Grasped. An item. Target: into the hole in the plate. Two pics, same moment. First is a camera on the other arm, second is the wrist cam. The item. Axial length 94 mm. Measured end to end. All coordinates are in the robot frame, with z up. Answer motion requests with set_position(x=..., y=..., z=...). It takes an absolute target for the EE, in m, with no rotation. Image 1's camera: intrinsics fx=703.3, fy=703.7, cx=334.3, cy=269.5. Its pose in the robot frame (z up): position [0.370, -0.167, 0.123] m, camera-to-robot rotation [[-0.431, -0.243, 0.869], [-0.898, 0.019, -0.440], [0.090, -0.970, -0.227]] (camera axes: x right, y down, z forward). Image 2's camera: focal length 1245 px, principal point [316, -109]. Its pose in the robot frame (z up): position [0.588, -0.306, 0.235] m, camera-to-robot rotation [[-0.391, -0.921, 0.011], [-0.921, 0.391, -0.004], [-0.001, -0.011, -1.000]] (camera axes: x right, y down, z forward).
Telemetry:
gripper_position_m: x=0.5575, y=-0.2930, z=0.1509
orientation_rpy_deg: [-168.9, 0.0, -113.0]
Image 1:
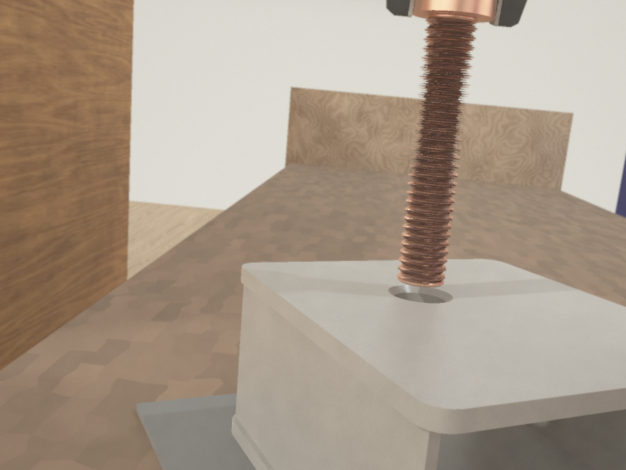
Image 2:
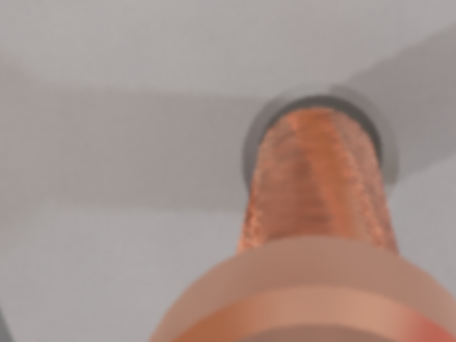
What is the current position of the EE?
x=0.5575, y=-0.2930, z=0.1509
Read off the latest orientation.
[-168.9, 0.0, -113.0]
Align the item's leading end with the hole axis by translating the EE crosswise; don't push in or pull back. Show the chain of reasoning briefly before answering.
Now at x=0.5575, y=-0.2930, z=0.1509
Move by x=-0.0005, y=-0.0003, z=0.0000
x: 0.5575 - 0.0005 = 0.5570
y: -0.2930 - 0.0003 = -0.2933
z: 0.1509 + 0.0000 = 0.1509
Answer: set_position(x=0.5570, y=-0.2933, z=0.1509)
